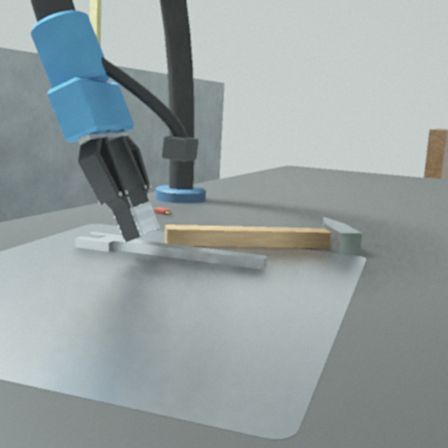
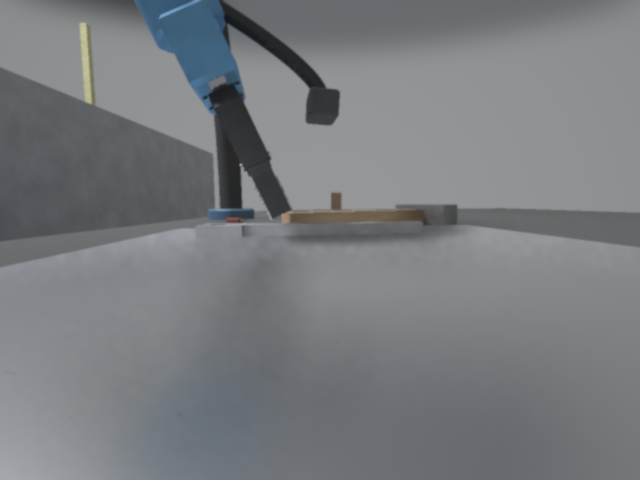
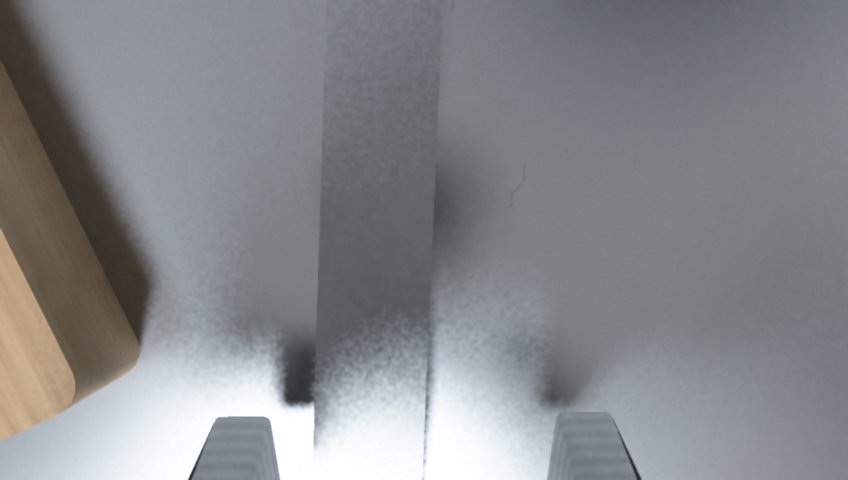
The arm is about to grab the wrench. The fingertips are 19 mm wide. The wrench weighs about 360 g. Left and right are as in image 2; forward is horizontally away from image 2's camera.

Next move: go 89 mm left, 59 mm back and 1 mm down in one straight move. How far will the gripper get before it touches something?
All the way
